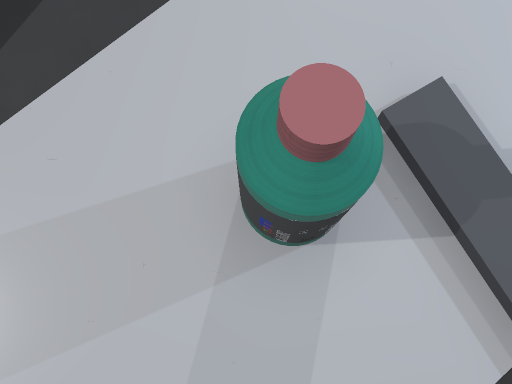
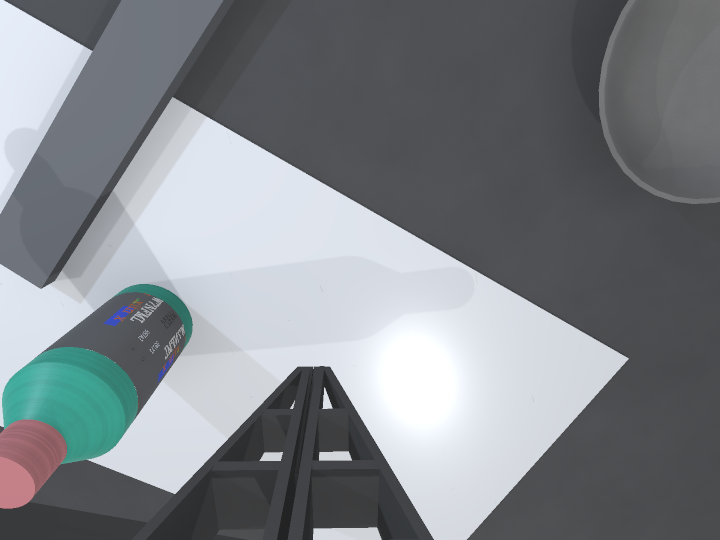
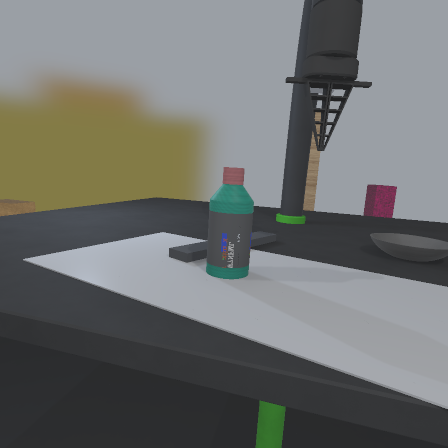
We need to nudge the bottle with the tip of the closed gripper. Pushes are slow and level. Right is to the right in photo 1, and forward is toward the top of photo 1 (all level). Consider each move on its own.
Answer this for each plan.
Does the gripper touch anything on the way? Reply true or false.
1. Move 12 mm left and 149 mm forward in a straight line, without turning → false
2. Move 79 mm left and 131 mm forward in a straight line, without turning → false
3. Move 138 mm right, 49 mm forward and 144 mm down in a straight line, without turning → false
